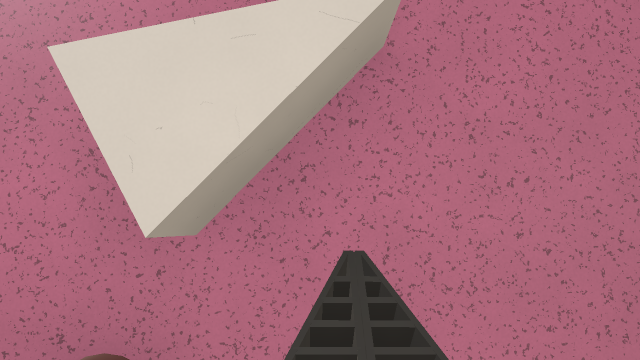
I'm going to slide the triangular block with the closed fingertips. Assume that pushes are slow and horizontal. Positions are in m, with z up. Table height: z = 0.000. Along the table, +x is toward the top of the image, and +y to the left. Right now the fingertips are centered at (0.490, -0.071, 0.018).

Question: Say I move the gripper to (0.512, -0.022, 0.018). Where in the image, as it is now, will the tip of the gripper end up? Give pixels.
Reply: (164, 178)

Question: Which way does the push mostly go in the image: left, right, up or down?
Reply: left

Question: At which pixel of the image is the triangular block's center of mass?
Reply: (222, 107)

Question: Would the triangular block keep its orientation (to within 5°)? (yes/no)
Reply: no

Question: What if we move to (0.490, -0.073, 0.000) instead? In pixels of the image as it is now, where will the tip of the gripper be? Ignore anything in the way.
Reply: (353, 257)
